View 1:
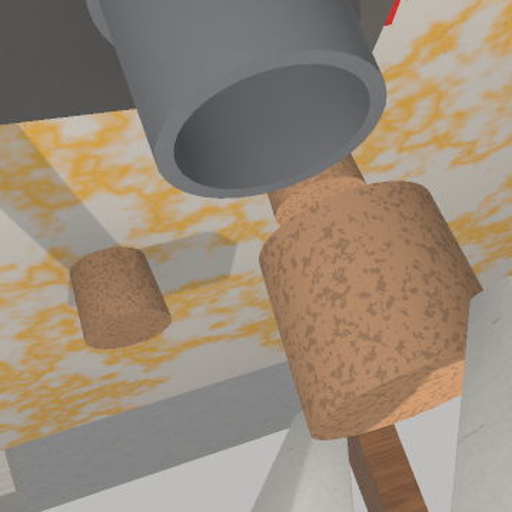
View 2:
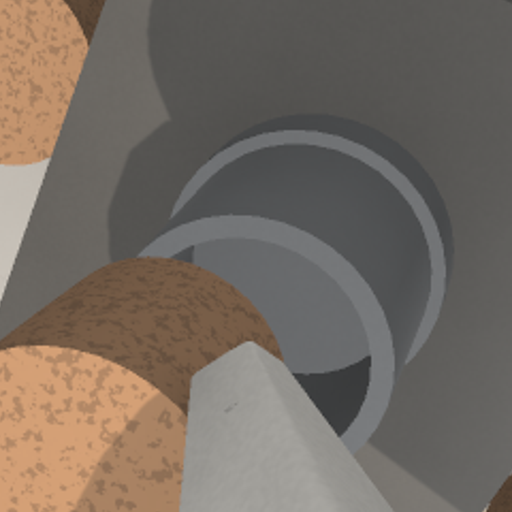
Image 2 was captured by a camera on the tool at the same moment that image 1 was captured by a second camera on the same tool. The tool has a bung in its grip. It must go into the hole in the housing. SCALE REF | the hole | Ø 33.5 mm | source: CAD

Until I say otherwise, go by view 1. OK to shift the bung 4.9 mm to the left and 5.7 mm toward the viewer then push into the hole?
Yes. It's already straight, so go ahead.
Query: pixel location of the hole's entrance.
[274, 132]
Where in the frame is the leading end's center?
[346, 233]
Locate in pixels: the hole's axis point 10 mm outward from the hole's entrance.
[295, 184]
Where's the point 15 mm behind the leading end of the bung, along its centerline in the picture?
[380, 313]
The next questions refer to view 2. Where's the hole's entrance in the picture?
[245, 357]
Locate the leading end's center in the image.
[164, 375]
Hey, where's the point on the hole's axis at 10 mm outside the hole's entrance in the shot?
[224, 390]
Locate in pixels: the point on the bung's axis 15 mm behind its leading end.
[120, 433]
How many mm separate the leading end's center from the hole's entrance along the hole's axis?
18.7 mm
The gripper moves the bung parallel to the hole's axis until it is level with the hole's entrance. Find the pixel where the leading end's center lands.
[209, 314]
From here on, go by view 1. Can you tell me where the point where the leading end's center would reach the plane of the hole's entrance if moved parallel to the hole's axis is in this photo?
[308, 138]
